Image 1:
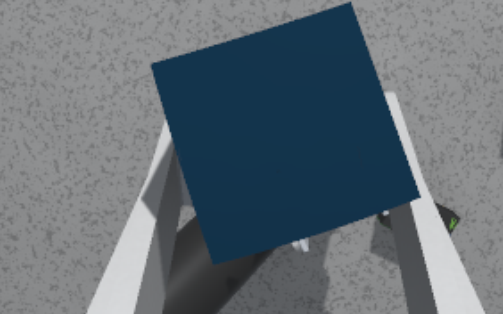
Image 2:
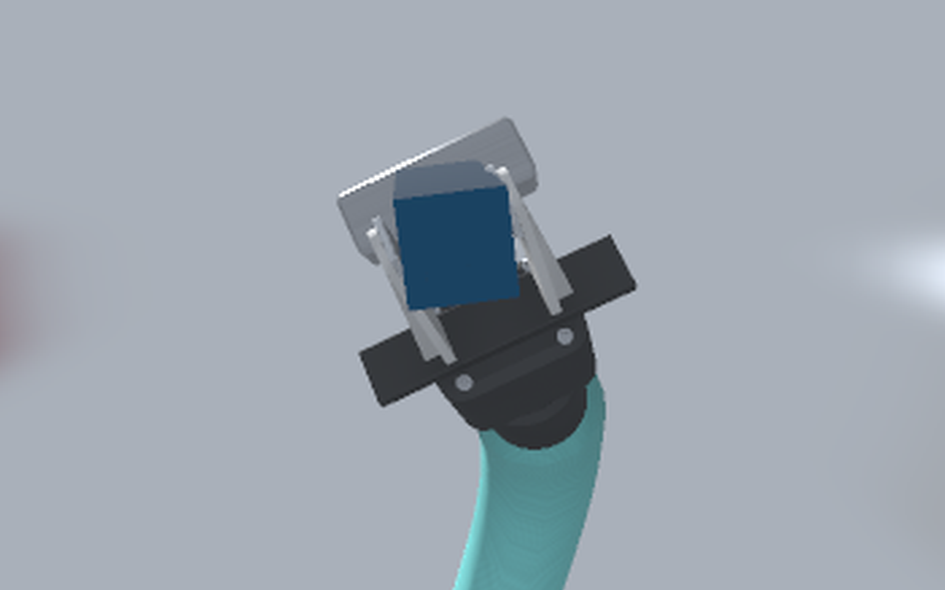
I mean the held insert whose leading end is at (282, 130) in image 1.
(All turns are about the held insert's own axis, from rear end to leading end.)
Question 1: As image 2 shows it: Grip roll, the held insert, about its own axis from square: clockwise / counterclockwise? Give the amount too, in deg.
clockwise, 18°
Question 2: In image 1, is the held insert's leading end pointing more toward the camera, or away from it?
away
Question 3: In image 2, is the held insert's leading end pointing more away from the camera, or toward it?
toward
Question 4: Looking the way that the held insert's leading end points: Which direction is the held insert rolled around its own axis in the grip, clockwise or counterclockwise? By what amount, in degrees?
counterclockwise, 18°
